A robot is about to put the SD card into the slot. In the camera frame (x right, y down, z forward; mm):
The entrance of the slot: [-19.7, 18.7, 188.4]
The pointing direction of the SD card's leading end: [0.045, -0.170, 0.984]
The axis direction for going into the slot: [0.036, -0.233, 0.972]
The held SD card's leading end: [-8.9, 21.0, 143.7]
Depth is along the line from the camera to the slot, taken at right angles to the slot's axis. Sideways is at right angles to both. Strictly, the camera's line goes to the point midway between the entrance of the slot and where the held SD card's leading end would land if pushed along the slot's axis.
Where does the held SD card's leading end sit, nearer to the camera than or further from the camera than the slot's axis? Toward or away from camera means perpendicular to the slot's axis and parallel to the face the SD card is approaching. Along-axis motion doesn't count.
nearer
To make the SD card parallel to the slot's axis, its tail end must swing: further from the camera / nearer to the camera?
further
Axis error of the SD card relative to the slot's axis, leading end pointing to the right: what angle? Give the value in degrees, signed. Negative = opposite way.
2
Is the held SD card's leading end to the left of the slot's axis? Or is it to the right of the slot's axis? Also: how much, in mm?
right, 9.0 mm
